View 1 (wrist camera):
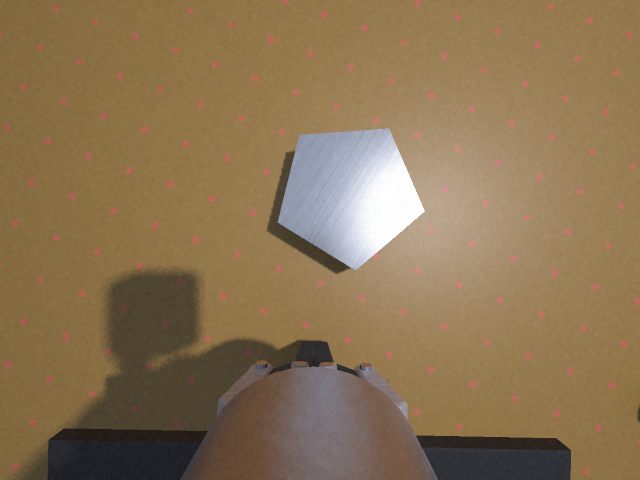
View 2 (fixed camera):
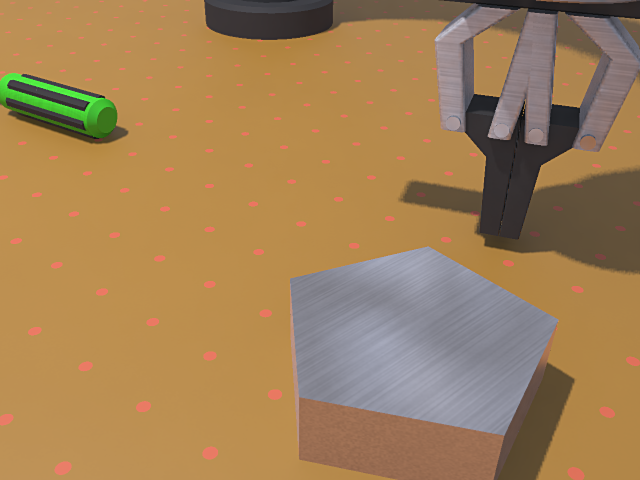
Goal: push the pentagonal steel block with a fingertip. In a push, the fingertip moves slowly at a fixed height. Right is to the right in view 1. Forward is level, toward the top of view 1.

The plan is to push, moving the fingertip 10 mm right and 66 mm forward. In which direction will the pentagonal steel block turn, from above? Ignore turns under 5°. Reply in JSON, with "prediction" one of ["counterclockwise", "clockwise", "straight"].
{"prediction": "straight"}

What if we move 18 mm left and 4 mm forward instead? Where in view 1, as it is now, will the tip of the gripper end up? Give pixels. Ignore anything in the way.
[278, 353]
